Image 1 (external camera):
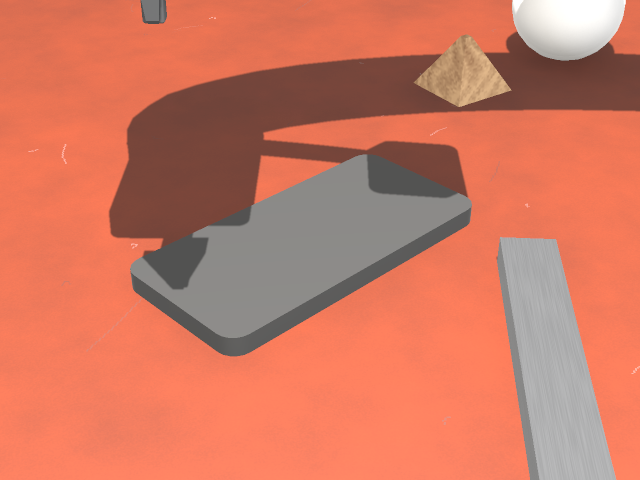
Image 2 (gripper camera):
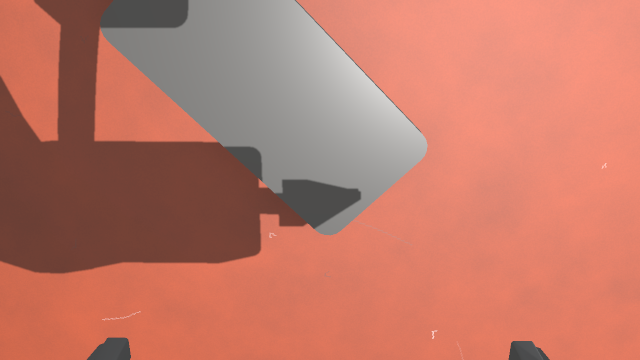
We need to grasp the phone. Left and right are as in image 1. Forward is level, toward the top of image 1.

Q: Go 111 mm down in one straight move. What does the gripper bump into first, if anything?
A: Nothing
